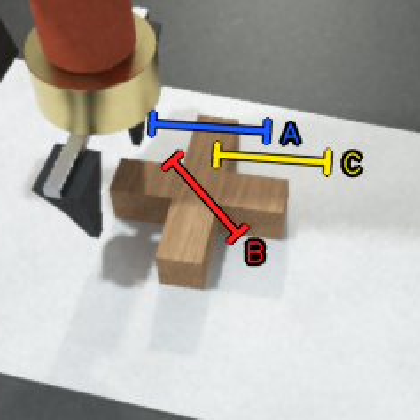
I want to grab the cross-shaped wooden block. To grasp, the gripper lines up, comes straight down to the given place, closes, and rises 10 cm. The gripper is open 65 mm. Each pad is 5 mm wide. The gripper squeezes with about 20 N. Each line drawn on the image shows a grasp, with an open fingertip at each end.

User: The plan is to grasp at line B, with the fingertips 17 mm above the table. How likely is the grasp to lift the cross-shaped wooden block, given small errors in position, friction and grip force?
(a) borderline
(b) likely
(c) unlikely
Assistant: b
